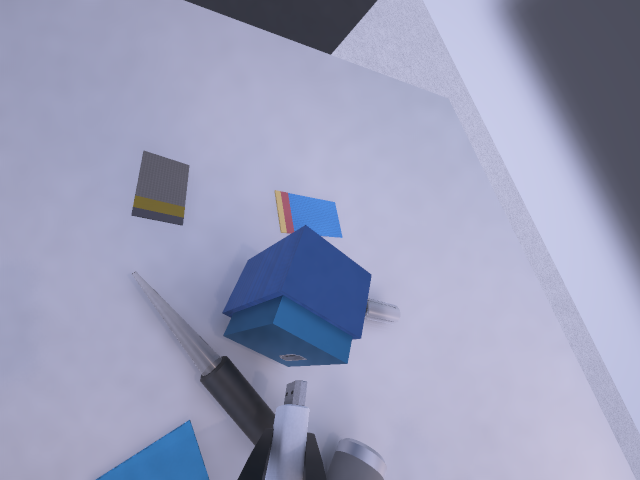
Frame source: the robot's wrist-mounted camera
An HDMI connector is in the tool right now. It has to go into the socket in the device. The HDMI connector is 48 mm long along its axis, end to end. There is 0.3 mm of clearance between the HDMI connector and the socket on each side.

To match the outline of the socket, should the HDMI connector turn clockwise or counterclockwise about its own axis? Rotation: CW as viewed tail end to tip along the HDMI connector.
Clockwise

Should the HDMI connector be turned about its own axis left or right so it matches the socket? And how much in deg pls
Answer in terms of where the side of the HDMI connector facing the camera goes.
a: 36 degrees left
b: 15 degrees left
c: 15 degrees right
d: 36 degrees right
c

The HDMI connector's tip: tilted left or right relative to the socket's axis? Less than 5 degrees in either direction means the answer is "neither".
Left

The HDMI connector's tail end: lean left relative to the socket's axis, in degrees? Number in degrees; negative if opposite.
-9

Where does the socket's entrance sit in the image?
(291, 357)

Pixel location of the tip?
(295, 383)

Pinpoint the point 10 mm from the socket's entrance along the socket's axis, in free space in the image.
(284, 381)

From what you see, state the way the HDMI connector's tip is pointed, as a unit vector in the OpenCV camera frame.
[0.09, -0.78, 0.62]

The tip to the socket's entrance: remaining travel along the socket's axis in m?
0.0093 m

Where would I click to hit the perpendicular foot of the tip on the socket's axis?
(284, 379)

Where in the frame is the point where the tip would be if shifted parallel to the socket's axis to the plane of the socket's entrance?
(302, 360)
